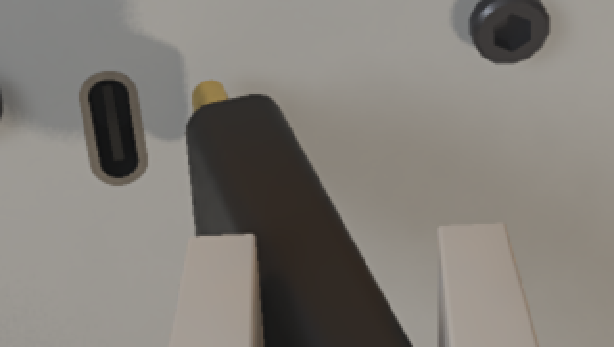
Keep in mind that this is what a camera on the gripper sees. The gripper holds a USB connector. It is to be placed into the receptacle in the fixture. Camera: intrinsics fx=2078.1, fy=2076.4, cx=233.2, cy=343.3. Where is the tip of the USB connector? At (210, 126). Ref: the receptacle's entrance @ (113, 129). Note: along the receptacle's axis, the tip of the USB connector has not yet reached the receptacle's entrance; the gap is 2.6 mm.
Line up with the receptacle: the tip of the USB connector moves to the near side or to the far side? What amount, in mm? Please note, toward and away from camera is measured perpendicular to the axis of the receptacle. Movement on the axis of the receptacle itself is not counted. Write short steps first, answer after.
Tip at (210, 126), receptacle at (113, 129)
Gap along the axis ≈ 2.6 mm
Pushed straight in, it lands at (206, 108)
Its miss has a component of 7.2 px to the near side
Scale that way ≈ 11.4 px/mm
Offset = 7.2 / 11.4 = 0.6 mm
Answer: Far side, 0.6 mm

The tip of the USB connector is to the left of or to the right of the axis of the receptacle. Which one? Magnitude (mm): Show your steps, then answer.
Tip at (210, 126), receptacle at (113, 129)
Gap along the axis ≈ 2.6 mm
Pushed straight in, it lands at (206, 108)
Its miss has a component of 95.2 px right
Scale that way ≈ 13.46 px/mm
Offset = 95.2 / 13.46 = 7.1 mm
Answer: Right, 7.1 mm

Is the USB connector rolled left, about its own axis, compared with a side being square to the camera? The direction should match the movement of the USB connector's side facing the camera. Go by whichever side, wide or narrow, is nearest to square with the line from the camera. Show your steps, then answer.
Across its tip, its midline runs from (193, 130) to (226, 123)
Square to the camera, that would run from (195, 134) to (225, 119)
So it's rolled about 18° right
Answer: No

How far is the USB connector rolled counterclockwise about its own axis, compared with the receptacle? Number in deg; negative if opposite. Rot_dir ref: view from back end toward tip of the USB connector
-2
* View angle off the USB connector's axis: 35°
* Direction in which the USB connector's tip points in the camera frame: [-0.27, -0.59, 0.76]
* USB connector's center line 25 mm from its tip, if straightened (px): (248, 337)
